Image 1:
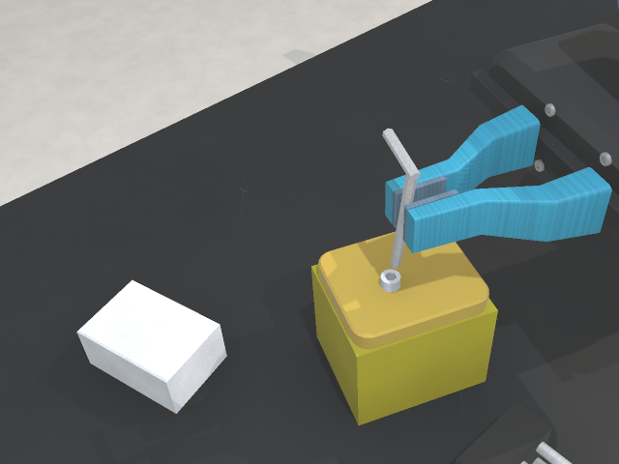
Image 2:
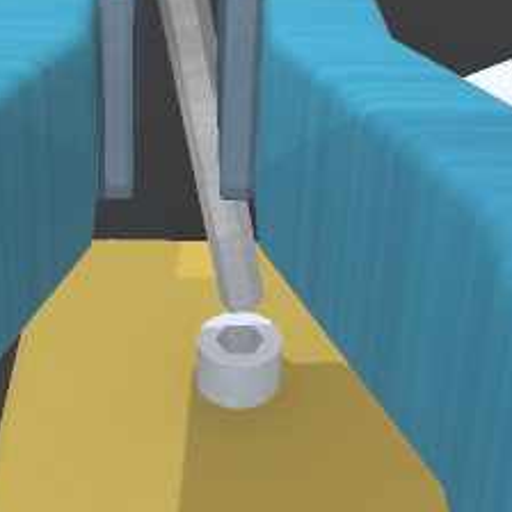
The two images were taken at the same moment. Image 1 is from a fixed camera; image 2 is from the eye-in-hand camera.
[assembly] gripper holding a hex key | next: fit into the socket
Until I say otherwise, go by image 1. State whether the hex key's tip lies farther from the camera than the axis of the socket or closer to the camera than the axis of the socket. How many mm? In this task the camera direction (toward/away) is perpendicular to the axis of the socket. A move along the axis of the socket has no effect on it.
farther, 1 mm

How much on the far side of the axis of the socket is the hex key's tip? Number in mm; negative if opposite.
1

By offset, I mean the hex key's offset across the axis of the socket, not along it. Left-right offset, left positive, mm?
-2 mm

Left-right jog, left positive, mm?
2 mm

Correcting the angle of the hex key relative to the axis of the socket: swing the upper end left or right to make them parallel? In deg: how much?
left, 5 deg

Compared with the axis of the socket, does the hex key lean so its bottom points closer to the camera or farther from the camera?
farther

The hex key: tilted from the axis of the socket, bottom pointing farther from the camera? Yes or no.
yes
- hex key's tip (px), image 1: (395, 264)
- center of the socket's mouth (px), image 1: (390, 276)
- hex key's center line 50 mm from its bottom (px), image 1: (409, 185)
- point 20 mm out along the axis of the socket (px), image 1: (391, 241)
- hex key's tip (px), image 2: (243, 301)
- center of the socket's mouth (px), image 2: (239, 339)
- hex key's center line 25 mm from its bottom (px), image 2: (197, 68)
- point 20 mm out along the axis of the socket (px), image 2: (248, 162)
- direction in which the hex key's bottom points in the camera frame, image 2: [0.13, 0.89, 0.44]
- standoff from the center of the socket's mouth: 6 mm
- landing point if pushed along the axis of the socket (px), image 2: (240, 352)
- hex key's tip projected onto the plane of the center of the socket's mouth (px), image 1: (394, 275)
